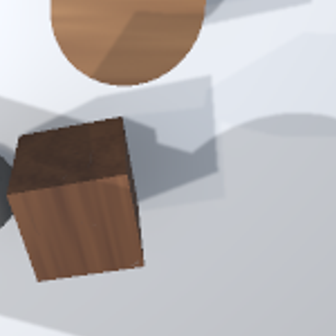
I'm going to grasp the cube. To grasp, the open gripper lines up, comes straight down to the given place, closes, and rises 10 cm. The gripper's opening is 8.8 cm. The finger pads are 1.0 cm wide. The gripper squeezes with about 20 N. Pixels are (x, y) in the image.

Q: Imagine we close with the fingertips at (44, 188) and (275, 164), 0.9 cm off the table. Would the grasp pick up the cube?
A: No.
